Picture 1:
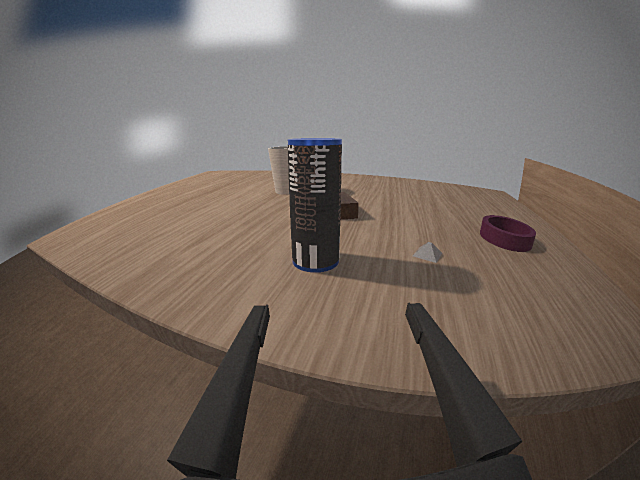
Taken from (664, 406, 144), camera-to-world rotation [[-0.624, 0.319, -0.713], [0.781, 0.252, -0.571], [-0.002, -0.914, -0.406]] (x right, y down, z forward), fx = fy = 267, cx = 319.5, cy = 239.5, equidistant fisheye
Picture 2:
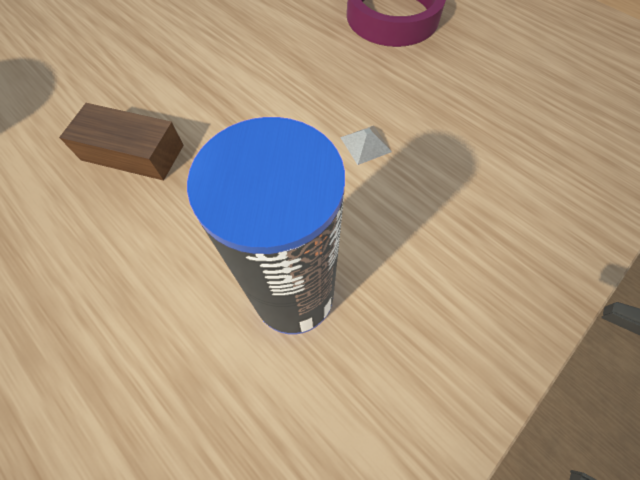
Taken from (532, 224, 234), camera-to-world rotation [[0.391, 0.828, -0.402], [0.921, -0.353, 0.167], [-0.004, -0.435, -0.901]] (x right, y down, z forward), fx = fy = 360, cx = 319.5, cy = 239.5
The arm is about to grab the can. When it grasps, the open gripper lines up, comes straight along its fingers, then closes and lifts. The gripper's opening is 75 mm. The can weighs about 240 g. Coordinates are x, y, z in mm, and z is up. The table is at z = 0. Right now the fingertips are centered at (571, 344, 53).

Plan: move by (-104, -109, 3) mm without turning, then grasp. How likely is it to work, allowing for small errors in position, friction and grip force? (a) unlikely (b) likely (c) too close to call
c

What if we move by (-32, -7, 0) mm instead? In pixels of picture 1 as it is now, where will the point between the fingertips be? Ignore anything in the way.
(358, 281)

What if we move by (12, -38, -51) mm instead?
(280, 353)

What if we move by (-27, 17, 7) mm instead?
(390, 288)
